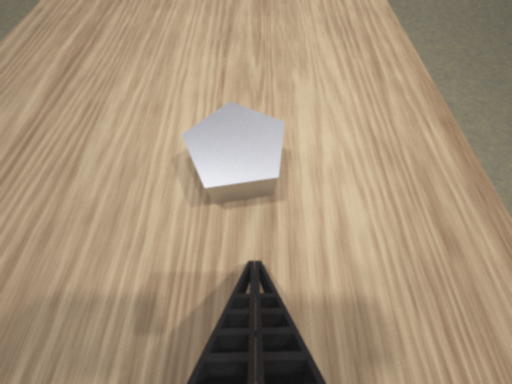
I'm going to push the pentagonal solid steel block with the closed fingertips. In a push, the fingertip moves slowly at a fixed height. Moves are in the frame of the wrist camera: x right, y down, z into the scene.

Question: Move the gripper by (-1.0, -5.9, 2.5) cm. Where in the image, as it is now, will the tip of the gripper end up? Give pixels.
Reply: (241, 177)

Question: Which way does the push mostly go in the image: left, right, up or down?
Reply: up

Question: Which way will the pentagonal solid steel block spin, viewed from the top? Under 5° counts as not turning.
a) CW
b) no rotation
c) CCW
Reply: b

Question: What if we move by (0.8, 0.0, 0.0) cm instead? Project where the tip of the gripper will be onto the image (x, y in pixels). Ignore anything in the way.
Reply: (267, 268)

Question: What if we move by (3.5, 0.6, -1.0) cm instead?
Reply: (316, 286)

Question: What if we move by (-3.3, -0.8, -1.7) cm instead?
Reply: (192, 266)
